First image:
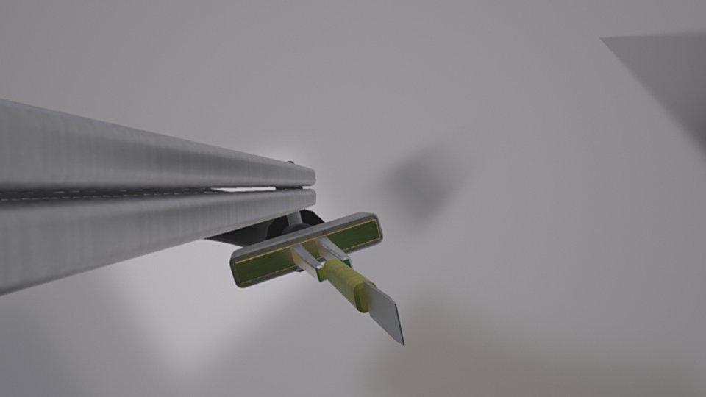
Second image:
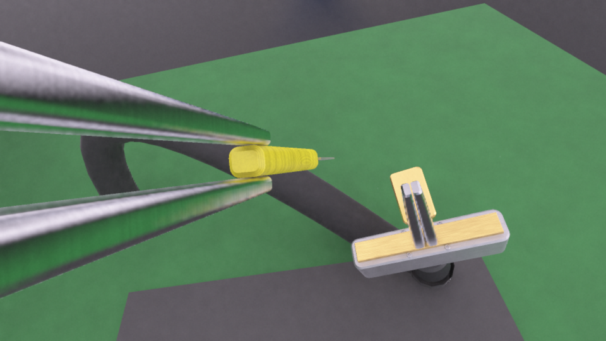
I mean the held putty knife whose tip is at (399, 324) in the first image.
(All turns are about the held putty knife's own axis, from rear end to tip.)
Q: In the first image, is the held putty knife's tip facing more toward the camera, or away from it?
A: Toward
